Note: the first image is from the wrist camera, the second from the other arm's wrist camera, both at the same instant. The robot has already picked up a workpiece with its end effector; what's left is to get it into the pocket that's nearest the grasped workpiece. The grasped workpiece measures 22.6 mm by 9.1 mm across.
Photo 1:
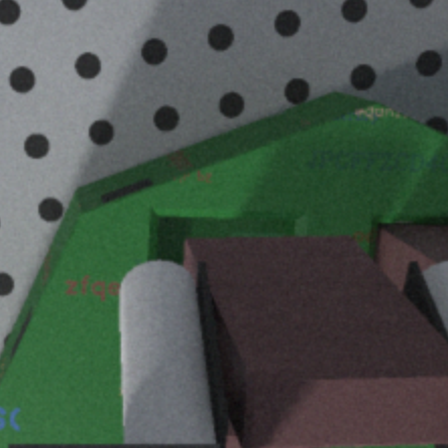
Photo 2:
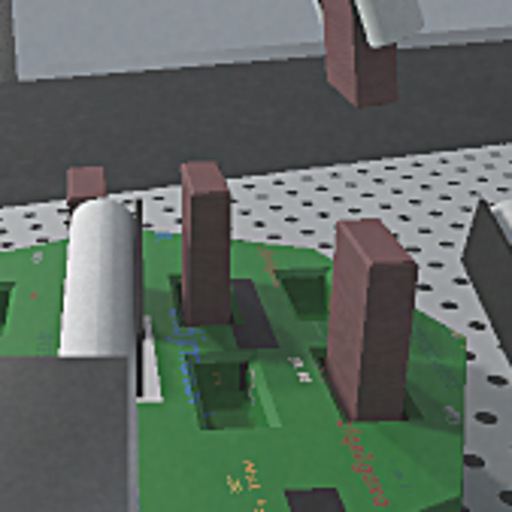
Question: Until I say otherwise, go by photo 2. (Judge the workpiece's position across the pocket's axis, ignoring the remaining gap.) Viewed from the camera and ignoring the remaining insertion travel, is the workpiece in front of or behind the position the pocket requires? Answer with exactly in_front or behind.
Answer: behind
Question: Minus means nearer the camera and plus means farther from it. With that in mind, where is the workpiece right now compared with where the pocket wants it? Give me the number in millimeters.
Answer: +5.6 mm
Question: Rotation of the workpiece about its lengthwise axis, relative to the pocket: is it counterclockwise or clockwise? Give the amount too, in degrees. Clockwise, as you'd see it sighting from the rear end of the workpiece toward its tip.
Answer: 2 degrees counterclockwise
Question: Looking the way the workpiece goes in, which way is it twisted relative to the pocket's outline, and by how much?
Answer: Counterclockwise, 2°
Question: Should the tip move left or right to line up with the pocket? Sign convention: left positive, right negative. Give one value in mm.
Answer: 7.4
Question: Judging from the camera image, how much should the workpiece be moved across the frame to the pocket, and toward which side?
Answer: 7.4 mm toward the left
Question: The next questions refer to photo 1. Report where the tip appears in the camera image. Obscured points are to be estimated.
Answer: x=264, y=266
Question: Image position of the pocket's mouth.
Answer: x=226, y=251
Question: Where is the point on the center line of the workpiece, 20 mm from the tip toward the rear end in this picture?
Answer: x=302, y=326
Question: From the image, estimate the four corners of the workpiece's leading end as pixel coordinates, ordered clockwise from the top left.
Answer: x=189, y=241, x=342, y=238, x=336, y=290, x=186, y=293
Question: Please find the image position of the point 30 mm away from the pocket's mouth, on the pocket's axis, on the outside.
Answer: x=256, y=292
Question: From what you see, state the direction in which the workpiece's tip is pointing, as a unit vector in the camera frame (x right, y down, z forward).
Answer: [-0.07, -0.42, 0.91]
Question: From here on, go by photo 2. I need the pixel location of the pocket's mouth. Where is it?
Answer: x=314, y=292
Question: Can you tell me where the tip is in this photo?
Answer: x=360, y=92
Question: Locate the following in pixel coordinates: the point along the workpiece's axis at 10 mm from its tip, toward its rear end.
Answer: x=358, y=50
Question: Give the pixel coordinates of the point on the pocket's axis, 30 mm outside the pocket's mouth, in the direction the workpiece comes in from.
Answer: x=322, y=178
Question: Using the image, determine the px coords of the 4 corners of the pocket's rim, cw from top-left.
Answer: x=279, y=272, x=326, y=270, x=353, y=315, x=302, y=318
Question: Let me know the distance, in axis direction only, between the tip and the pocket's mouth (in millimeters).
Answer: 49.3
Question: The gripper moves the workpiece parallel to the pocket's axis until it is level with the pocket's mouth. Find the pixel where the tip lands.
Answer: x=345, y=285
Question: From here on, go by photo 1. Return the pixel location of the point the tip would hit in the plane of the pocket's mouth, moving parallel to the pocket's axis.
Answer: x=211, y=205
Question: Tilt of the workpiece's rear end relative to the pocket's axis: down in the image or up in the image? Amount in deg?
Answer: 8 degrees down
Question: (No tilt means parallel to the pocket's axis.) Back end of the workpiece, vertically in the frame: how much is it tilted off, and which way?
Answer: 8°, down
